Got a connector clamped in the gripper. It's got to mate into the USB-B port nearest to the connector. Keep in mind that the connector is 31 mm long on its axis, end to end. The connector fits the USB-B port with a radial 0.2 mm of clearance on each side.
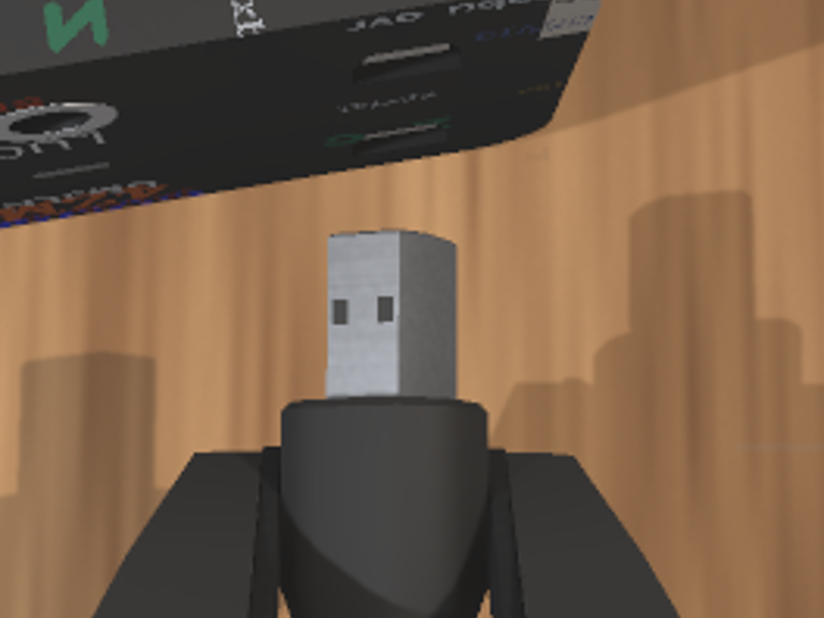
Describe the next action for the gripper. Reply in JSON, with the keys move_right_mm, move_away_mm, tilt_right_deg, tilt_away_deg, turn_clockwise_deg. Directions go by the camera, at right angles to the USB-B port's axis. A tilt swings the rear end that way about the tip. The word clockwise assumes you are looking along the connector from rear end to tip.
{"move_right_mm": 3.9, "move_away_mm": 0.9, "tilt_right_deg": 10, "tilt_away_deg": 0, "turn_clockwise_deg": 27}
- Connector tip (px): (385,238)
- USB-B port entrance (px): (408,63)
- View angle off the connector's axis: 81 deg
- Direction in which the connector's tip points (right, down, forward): [0.01, -0.99, 0.17]
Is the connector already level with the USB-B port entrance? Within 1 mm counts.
No
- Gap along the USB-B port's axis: 12.8 mm
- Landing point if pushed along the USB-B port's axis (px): (355,69)
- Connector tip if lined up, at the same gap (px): (438,230)
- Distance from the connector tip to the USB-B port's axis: 4.0 mm
